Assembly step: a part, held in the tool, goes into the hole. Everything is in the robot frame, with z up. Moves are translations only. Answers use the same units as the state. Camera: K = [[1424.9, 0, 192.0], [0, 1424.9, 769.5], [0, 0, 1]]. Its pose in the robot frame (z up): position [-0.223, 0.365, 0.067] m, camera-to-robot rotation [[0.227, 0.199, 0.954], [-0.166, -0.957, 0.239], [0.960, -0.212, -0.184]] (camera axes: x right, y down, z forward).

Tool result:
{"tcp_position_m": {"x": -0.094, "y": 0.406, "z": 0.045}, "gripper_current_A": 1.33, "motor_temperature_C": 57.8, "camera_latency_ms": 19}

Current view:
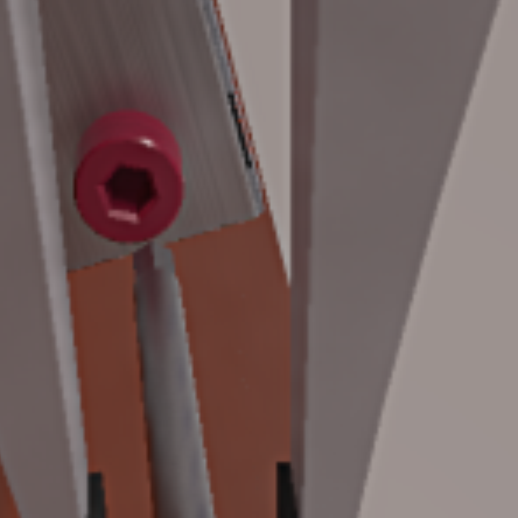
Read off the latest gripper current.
1.33 A
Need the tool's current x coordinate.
-0.094 m
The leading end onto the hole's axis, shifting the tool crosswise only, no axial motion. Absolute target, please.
{"x": -0.103, "y": 0.411, "z": 0.045}
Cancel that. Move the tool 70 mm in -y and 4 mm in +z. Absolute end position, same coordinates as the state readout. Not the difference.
{"x": -0.094, "y": 0.336, "z": 0.049}
